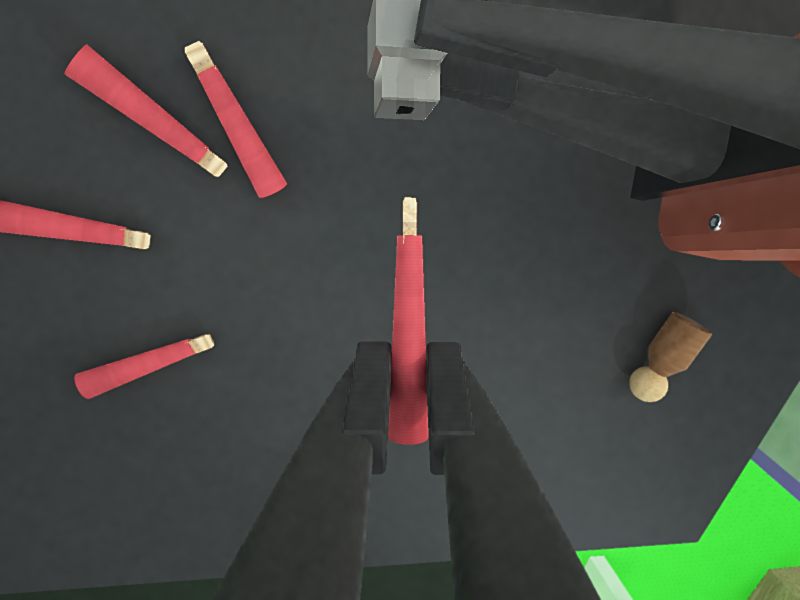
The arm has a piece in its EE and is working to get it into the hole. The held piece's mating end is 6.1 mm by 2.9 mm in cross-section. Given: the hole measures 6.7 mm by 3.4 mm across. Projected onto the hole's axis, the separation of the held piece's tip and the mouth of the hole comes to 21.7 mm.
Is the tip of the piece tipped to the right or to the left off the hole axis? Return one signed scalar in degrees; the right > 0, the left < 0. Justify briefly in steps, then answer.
Tip at x=409, y=198
50 mm back along its center line: x=408, y=427
If it were straight, that would be at x=408, y=427
The difference has a component of 0.3 px to the right
At about 4.53 px/mm, that's 0.3 / 4.53 = 0.1 mm
Its rear end leans asin(0.1 / 50) = 0° that way
So: 0
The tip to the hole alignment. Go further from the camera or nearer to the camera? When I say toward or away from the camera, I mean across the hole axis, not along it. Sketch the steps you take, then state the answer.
Tip at x=409, y=198, hole at x=405, y=110
Gap along the axis ≈ 21.7 mm
Pushed straight in, it lands at x=410, y=95
Its miss has a component of 14.9 px nearer to the camera
Scale that way ≈ 1.32 px/mm
Offset = 14.9 / 1.32 = 11.3 mm
So: further
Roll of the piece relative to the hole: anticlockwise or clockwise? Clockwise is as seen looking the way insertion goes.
anticlockwise
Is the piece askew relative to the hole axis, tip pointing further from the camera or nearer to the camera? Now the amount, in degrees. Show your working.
Tip at x=409, y=198
50 mm back along its center line: x=408, y=427
If it were straight, that would be at x=408, y=427
The difference has a component of 0.2 px nearer to the camera
At about 1.43 px/mm, that's 0.2 / 1.43 = 0.1 mm
Its rear end leans asin(0.1 / 50) = 0° that way
So: 0°
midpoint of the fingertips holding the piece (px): x=408, y=359
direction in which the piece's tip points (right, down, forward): [0.01, -1.00, -0.06]
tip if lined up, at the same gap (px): x=404, y=204
